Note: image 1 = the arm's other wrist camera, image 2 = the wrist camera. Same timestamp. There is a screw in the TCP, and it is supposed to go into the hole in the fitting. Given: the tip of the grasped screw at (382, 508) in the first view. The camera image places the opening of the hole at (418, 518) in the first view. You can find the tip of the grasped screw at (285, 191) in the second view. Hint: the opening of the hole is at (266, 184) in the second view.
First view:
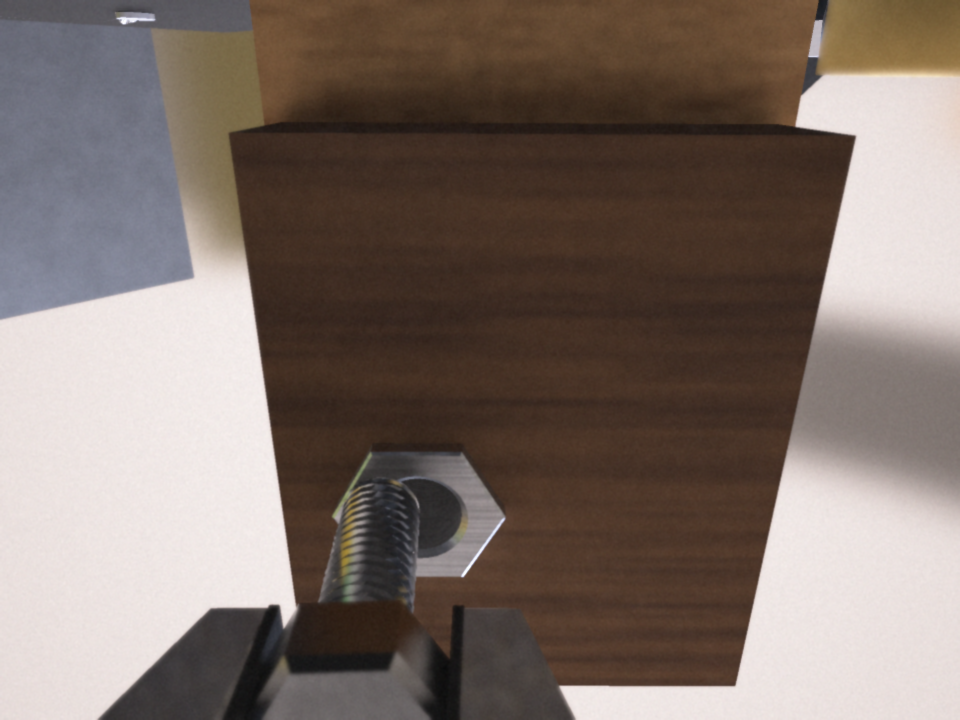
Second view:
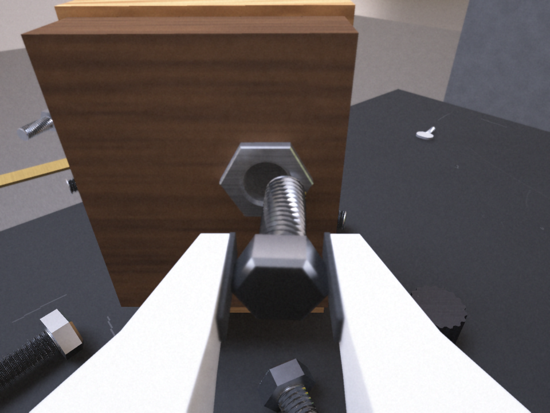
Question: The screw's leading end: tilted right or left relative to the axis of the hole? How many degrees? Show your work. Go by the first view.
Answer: Leading end at (382, 508)
30 mm back along its center line: (357, 662)
If it were straight, that would be at (345, 665)
The difference has a component of 11.5 px right
At about 8.9 px/mm, that's 11.5 / 8.9 = 1.3 mm
Its back end leans asin(1.3 / 30) = 2° that way, so its leading end points left
=> left, 2°

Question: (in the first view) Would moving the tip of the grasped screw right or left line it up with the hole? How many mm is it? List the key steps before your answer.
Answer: Leading end at (382, 508), hole at (418, 518)
Gap along the axis ≈ 0.4 mm
Pushed straight in, it lands at (382, 506)
Its miss has a component of 37.8 px left
Scale that way ≈ 6.43 px/mm
Offset = 37.8 / 6.43 = 5.9 mm
=> right, 5.9 mm

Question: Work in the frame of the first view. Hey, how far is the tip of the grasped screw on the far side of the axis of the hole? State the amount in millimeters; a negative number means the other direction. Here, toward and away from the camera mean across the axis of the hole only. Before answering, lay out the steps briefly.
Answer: The first view: leading end at (382, 508), hole at (418, 518)
The second view: leading end at (285, 191), hole at (266, 184)
Let g be the gap along the axis, d the offset away from the first view's camera, and s the offset to the right in the first view
s ≈ -5.9 mm
In the first view it looks -0.9 mm out along the axis: 0.6 g + 0.8 d + 0.04 s = -0.9
In the second view it looks 1.8 mm out along the axis: 0.53 g - 0.84 d - 0.11 s = 1.8
Solving: g = 0.4 mm, d = -1.1 mm
=> -1.1

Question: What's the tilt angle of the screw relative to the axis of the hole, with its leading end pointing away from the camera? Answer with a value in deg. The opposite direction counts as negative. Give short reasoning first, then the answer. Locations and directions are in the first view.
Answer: If it were straight, the screw would be seen about 36° from end-on
It's seen about 35° from end-on
Its back end leans 36 - 35 = 1° toward the camera, so its leading end points away from the camera
=> 1
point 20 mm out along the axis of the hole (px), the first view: (404, 612)
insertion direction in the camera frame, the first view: [0.00, -0.40, 0.92]
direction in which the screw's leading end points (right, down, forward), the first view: [-0.05, -0.39, 0.92]
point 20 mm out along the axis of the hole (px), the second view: (263, 227)
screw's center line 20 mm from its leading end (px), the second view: (282, 236)
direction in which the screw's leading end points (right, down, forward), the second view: [0.05, -0.60, 0.80]
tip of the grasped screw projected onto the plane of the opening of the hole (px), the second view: (285, 191)

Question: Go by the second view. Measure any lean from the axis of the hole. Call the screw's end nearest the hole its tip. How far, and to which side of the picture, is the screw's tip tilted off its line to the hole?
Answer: 3° to the right
